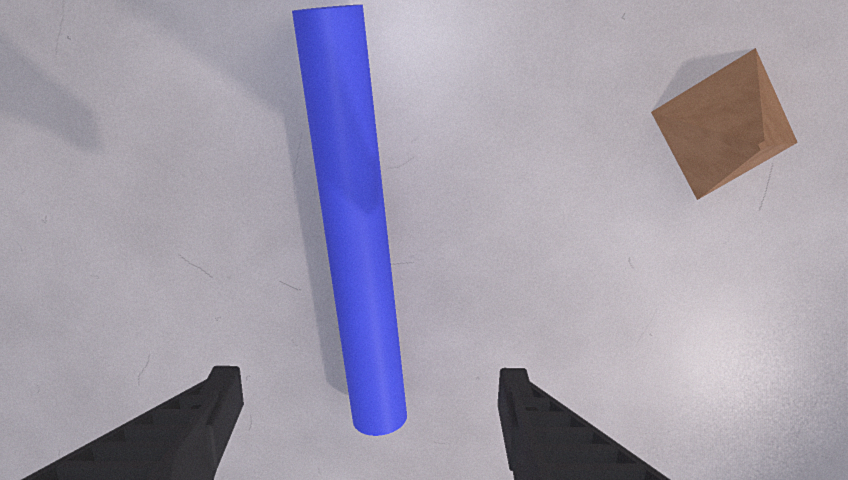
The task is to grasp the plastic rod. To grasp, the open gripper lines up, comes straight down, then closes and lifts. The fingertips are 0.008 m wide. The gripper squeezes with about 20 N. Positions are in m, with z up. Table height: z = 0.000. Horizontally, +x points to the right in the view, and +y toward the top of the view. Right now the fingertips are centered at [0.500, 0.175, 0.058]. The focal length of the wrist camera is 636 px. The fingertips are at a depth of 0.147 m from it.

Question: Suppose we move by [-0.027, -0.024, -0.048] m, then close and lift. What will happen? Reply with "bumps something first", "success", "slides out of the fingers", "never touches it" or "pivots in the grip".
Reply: bumps something first

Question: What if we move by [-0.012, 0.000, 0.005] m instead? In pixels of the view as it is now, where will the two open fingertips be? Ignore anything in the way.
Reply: [183, 398] and [447, 399]

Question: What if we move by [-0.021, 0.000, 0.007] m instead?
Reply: [139, 404] and [407, 406]

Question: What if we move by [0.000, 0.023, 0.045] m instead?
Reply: [151, 430] and [538, 432]
